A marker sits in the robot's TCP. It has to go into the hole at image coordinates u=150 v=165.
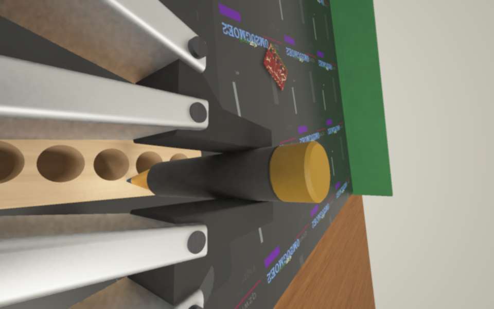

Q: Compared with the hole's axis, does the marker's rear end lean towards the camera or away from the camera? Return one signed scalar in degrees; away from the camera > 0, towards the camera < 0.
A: 0
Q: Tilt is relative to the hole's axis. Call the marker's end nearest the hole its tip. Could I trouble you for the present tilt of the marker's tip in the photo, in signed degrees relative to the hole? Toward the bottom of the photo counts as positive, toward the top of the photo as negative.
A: +2°
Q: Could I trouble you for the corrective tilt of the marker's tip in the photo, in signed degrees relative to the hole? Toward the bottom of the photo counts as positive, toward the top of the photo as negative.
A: -2°
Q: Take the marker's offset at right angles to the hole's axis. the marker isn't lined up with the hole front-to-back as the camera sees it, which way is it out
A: forward, toward the camera
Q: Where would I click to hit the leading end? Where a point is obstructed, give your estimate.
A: (127, 180)
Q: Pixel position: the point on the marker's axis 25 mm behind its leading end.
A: (148, 179)
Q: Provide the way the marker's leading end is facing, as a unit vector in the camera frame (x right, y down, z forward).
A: [-0.78, 0.10, 0.62]
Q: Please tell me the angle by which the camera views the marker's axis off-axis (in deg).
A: 23
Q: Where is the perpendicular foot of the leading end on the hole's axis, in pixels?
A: (151, 165)
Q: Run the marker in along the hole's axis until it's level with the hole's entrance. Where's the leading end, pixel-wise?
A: (126, 180)
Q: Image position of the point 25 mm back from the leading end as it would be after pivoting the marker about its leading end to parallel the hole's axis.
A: (148, 181)
